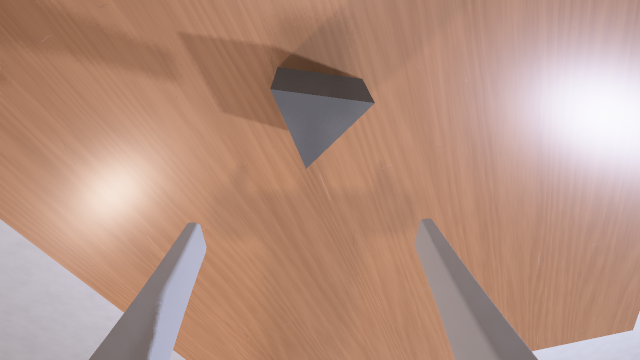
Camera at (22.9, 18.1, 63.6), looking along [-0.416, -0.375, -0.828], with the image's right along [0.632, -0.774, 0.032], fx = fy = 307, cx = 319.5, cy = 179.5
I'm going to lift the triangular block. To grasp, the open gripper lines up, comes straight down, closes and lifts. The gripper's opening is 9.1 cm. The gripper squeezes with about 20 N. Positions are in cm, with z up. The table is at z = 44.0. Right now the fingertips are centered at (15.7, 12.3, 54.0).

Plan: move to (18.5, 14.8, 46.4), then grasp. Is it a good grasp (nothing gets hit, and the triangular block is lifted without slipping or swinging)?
Yes
